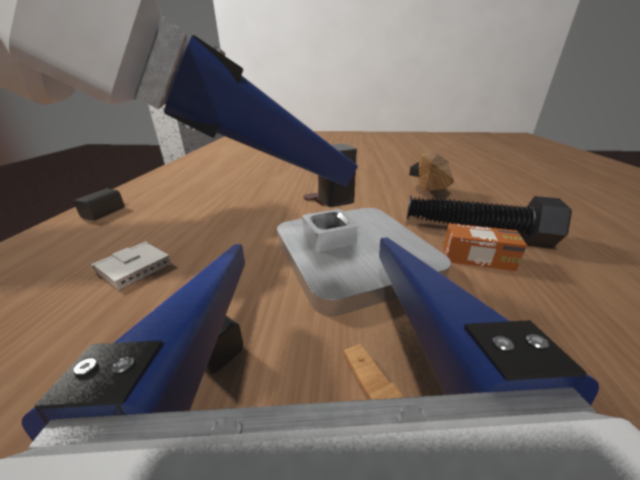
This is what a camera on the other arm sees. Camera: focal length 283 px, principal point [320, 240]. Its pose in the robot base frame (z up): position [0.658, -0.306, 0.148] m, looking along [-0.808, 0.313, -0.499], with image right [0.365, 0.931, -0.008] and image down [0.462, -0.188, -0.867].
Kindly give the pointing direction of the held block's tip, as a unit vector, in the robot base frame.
[0.02, 0.00, -1.00]

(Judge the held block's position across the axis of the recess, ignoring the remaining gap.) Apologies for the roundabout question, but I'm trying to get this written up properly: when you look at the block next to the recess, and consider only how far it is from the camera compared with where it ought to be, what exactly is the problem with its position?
It's too close to the camera

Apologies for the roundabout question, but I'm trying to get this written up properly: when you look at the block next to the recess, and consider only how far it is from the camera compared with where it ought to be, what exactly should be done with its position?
Move it farther from the camera

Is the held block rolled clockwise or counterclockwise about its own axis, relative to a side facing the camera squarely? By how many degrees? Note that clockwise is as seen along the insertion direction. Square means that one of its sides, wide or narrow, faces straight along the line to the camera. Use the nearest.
Counterclockwise, 26 deg

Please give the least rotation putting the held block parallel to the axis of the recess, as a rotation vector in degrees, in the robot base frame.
[0, 1, 0]

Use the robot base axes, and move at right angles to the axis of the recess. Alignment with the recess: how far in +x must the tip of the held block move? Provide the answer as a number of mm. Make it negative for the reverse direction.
-12

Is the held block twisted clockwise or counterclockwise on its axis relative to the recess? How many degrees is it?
Counterclockwise, 2 deg

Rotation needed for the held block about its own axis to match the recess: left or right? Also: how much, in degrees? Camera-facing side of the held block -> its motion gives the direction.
Left, 2 deg

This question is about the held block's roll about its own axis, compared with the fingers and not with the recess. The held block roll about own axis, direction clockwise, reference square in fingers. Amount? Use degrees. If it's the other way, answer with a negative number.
-2

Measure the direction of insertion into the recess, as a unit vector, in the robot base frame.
[0.00, 0.00, -1.00]

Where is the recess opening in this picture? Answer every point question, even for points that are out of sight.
[329, 220]

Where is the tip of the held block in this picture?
[336, 200]

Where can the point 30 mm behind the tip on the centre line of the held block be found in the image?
[336, 148]

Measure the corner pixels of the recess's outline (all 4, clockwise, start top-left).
[310, 216], [336, 212], [349, 223], [321, 229]

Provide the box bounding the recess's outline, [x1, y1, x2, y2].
[310, 212, 349, 229]

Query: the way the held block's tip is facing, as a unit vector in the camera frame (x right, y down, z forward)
[0.02, 0.87, 0.48]

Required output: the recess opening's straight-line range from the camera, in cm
18.7 cm

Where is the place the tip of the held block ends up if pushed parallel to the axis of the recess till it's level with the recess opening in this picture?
[335, 228]

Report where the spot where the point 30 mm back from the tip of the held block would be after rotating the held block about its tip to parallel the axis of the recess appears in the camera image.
[337, 148]
